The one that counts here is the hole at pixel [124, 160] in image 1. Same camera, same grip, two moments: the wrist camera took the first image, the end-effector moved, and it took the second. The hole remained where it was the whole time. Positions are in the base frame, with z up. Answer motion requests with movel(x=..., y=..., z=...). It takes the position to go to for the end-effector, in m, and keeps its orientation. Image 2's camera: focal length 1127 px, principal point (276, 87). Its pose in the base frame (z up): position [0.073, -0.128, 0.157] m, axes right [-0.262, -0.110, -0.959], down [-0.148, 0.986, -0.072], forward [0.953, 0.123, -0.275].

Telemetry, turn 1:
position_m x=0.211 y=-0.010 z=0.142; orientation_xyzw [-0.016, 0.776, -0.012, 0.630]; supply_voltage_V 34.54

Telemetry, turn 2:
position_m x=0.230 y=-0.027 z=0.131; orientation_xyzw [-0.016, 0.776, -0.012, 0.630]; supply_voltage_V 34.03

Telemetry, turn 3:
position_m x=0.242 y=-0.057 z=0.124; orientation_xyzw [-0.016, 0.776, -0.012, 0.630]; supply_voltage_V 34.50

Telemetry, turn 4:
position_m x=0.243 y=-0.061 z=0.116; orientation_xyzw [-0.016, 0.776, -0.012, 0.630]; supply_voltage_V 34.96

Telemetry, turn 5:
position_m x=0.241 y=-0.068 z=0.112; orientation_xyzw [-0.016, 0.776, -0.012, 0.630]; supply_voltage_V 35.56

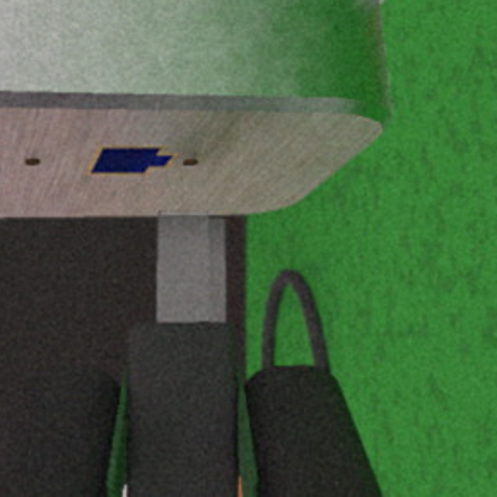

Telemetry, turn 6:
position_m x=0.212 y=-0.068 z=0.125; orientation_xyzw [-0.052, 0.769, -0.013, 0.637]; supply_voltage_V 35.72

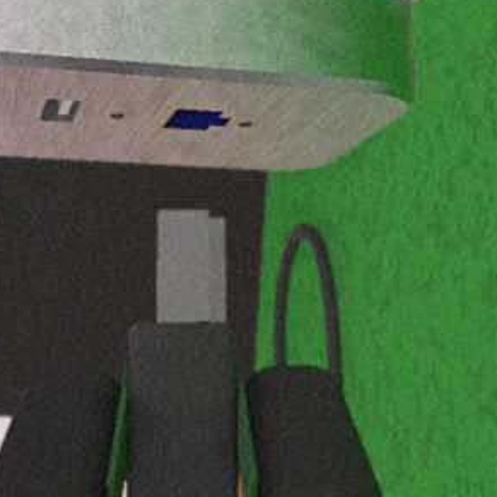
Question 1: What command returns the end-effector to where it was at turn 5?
movel(x=0.241, y=-0.068, z=0.112)
